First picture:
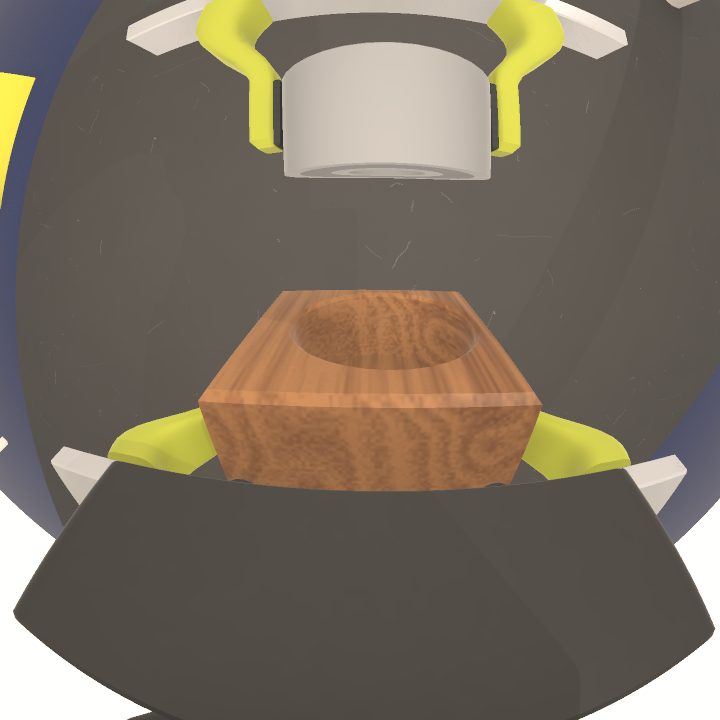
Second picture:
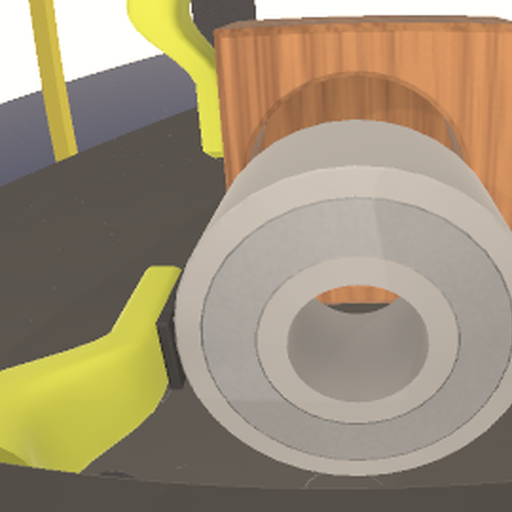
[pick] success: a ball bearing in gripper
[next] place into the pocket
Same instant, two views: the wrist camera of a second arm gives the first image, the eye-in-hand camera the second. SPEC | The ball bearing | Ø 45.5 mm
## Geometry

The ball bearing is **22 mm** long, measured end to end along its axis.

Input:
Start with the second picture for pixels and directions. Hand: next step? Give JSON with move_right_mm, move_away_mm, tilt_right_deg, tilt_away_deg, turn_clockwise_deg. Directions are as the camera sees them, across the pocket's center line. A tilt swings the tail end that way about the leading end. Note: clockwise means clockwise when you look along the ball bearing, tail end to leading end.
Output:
{"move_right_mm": 0.3, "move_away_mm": -0.1, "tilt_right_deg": 0, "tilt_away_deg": 0, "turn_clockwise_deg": 0}
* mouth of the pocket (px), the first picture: (384, 320)
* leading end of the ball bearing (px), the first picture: (387, 172)
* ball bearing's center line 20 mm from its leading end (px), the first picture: (385, 91)
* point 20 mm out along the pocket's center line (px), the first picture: (386, 242)
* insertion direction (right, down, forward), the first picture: [0.02, 0.87, 0.49]
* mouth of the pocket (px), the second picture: (357, 186)
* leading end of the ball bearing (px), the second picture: (357, 265)
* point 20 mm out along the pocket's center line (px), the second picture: (358, 223)
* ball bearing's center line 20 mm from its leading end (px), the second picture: (357, 337)
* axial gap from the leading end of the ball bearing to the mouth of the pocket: 36 mm
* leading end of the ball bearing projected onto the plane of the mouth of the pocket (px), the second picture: (355, 187)
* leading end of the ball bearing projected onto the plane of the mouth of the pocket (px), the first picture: (385, 320)
